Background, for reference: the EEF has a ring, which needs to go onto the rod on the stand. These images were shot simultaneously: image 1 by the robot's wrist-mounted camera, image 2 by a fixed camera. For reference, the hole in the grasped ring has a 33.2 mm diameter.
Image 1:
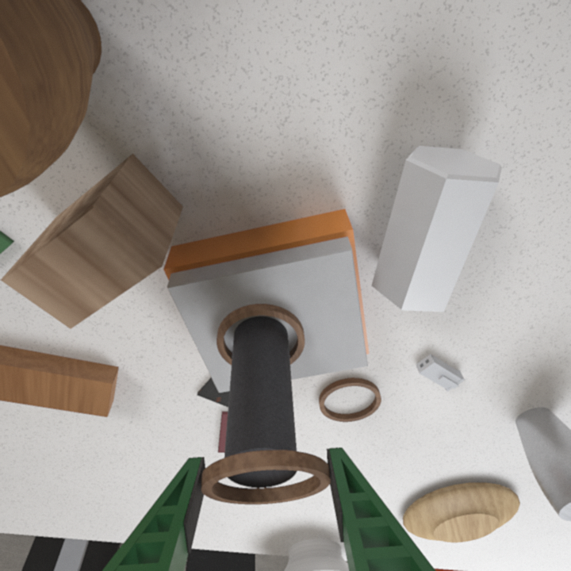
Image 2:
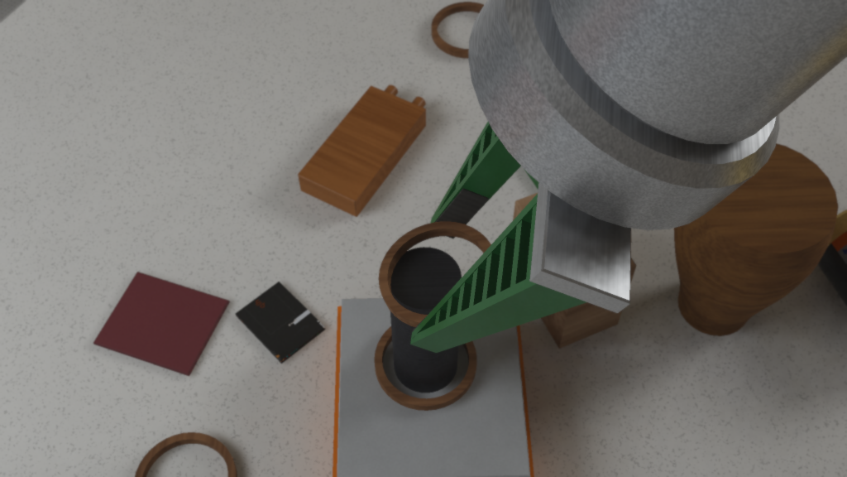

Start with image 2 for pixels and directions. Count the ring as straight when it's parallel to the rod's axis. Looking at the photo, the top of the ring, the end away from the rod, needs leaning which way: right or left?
right
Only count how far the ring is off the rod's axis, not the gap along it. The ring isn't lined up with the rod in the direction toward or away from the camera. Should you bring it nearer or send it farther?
Farther
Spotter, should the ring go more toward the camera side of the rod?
No
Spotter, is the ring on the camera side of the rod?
Yes
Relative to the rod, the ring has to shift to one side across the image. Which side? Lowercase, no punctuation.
left
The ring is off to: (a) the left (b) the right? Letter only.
b
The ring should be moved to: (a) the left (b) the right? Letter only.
a
